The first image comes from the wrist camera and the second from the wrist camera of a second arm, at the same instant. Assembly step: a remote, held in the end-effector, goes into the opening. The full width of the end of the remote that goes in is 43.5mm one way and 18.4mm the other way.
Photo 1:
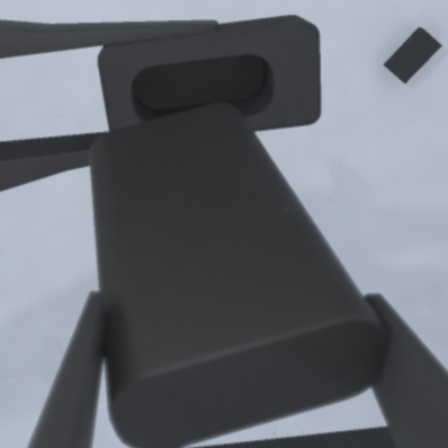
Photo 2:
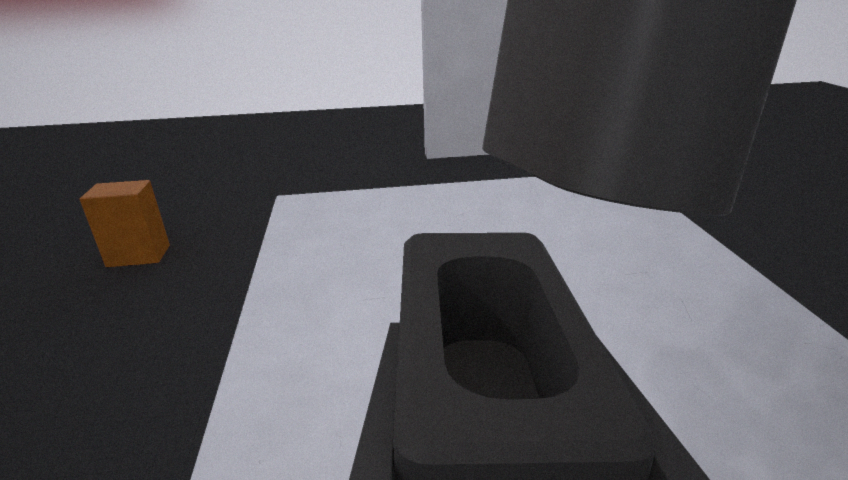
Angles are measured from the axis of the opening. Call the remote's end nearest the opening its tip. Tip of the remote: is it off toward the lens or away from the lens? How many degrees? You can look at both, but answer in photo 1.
Toward the lens, 9°
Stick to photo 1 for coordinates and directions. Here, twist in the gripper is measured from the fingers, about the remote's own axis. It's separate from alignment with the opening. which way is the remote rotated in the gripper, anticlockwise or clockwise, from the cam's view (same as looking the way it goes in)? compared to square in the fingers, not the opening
anticlockwise
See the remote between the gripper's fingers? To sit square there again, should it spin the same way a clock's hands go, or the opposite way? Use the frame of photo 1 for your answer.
It should spin the same way as a clock's hands, by 14°.
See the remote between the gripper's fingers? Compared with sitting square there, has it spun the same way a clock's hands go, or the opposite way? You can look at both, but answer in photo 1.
It has spun the opposite way to a clock's hands, by 14°.
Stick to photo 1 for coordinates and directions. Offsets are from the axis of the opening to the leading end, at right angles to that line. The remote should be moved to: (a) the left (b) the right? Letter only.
b
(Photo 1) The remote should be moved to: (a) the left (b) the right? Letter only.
b
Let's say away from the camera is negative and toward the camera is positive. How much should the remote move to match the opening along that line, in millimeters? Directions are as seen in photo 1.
+7 mm
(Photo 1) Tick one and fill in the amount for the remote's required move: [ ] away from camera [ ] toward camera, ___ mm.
Toward camera, 7 mm
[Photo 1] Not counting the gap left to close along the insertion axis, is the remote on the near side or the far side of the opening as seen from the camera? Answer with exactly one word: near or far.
far
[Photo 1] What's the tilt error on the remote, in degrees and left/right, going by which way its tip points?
7° left
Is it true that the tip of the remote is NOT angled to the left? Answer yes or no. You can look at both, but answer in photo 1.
no
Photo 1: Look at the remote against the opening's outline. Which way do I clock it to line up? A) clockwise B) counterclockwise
A
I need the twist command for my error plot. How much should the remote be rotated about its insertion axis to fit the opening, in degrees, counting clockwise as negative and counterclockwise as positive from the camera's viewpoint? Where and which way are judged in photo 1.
-6°
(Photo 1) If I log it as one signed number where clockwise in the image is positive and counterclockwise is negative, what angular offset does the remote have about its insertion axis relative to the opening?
-6°
